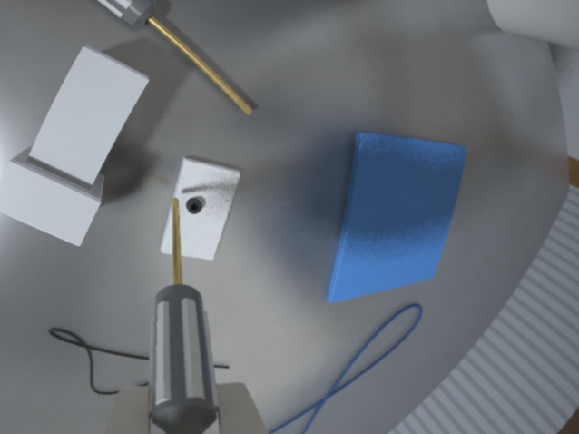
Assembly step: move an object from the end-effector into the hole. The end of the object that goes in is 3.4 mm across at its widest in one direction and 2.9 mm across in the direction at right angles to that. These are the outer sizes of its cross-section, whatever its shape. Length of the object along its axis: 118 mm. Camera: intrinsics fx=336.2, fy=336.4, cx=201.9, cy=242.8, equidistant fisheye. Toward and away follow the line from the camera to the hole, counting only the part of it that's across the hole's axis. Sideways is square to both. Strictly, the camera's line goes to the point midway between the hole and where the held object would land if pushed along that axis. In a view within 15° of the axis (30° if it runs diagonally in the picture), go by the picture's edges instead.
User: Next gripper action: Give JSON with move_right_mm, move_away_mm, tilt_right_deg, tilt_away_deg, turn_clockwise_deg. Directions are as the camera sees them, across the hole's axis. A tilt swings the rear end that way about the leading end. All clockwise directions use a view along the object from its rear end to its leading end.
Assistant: {"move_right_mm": 6.8, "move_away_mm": 10.8, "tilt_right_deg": 12, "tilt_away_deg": -3, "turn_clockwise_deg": 16}
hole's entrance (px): (194, 207)
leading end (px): (175, 200)
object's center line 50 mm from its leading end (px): (177, 259)
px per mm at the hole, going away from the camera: 1.7
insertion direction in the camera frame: [-0.24, -0.43, 0.87]
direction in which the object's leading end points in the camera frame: [-0.08, -0.56, 0.82]
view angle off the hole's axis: 24 degrees
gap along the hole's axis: 5 mm
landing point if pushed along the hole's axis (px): (174, 197)
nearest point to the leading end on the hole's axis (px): (196, 210)
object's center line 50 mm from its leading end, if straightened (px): (197, 242)
